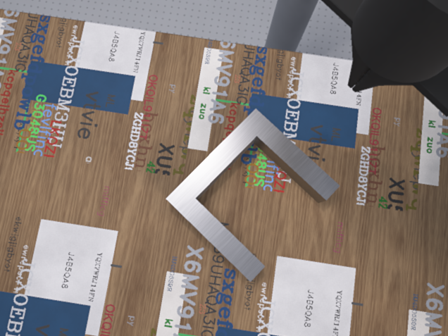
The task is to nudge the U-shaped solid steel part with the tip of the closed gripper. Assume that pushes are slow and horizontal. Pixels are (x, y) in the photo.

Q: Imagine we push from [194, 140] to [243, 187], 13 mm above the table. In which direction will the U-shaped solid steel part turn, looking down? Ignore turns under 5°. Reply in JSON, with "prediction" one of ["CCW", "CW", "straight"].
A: {"prediction": "straight"}
